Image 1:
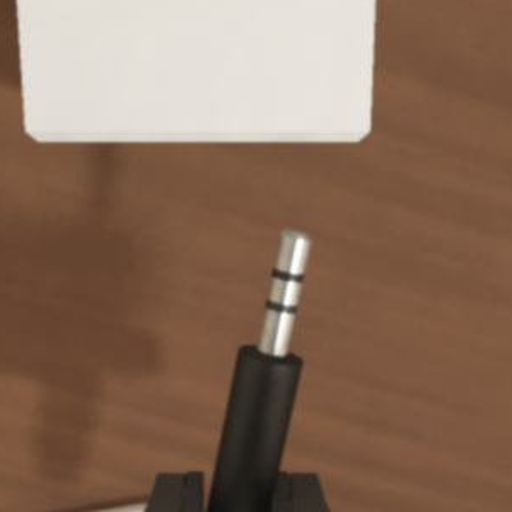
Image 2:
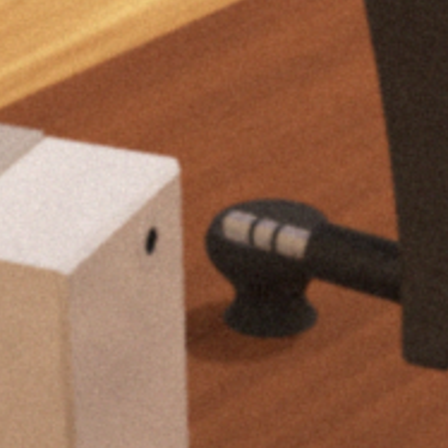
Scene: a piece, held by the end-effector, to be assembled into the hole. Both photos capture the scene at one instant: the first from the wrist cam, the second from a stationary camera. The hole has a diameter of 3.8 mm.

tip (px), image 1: (296, 231)
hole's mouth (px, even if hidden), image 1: (265, 137)
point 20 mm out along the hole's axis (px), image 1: (263, 320)
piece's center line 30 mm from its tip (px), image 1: (243, 484)
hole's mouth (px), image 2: (151, 241)
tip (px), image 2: (228, 223)
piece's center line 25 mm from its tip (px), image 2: (392, 270)
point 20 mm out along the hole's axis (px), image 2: (292, 266)
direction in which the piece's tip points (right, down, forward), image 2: [-0.80, -0.27, 0.54]
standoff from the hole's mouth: 9.6 mm
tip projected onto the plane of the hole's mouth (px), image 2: (161, 211)
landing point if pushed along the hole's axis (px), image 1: (298, 139)

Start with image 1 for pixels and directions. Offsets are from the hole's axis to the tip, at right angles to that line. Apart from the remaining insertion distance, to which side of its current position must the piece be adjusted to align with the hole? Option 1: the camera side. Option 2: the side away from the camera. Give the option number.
2

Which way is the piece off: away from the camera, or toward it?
toward

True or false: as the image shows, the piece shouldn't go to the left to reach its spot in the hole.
False

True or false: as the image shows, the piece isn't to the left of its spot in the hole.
True

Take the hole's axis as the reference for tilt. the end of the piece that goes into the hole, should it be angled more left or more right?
left

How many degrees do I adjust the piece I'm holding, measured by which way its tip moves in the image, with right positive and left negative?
-10.9°

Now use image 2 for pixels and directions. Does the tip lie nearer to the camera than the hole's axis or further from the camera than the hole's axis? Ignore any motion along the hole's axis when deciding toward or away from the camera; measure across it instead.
further

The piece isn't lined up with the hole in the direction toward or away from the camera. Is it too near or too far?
Too far
